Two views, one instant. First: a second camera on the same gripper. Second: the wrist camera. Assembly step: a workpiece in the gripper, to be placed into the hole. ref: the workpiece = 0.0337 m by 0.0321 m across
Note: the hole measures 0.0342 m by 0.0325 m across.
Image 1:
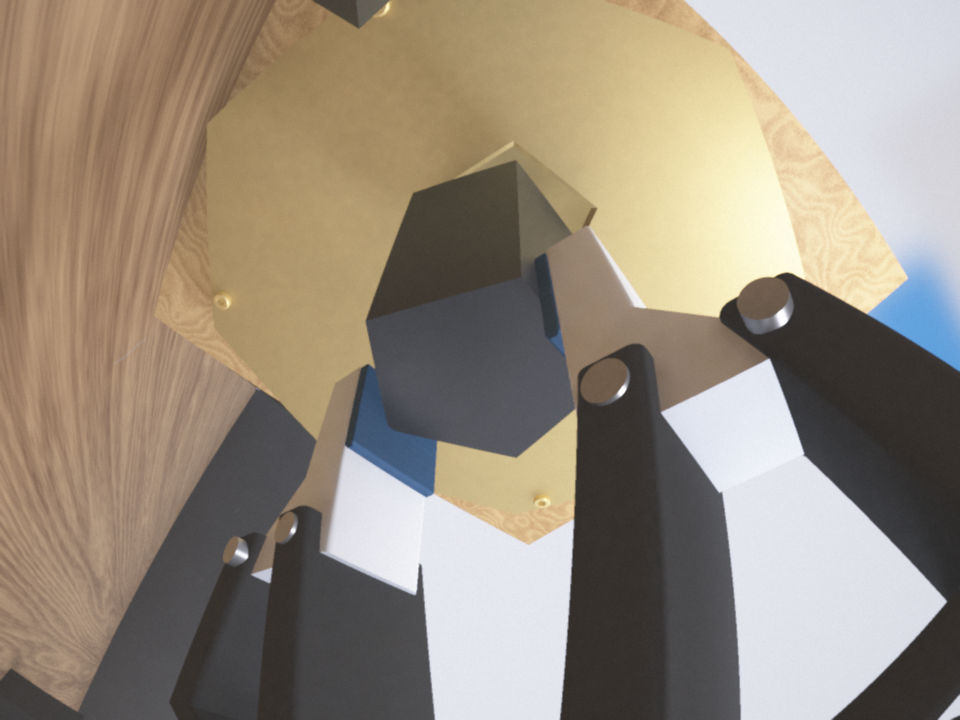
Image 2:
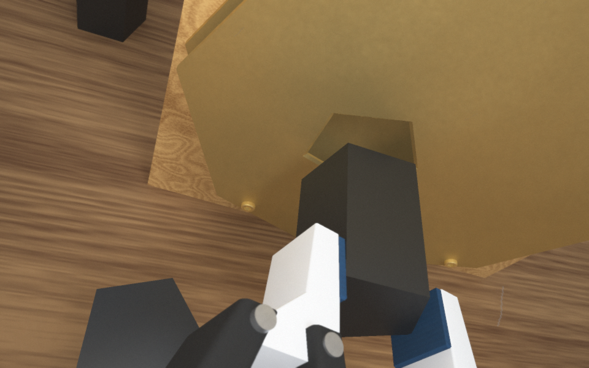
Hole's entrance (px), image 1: (510, 226)
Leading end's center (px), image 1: (488, 238)
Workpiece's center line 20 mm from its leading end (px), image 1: (484, 294)
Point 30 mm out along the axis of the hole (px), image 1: (492, 296)
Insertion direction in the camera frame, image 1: [0.15, -0.61, 0.78]
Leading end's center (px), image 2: (360, 183)
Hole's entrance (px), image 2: (363, 151)
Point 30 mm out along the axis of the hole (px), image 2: (359, 238)
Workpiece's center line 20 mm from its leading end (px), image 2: (360, 239)
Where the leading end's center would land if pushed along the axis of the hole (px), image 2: (361, 158)
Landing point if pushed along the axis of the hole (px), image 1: (494, 220)
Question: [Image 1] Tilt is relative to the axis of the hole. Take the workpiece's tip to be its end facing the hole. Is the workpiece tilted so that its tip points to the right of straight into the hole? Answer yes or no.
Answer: no
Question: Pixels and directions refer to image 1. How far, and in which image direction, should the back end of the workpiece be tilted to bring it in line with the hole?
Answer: 7° to the left
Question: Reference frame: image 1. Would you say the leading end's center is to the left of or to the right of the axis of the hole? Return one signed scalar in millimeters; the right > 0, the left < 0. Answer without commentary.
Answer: -3.7
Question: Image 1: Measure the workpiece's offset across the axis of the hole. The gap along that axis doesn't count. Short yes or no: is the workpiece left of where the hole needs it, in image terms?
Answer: Yes
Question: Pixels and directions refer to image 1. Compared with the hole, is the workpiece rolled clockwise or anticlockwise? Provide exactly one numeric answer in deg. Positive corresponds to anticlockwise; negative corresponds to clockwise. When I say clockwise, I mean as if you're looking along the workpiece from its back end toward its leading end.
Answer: -16
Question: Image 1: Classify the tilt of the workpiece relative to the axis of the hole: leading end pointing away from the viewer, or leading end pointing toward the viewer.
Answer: Toward
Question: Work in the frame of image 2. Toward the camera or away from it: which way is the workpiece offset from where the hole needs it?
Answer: Away
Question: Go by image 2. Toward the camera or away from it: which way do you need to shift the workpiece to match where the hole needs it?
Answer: Toward
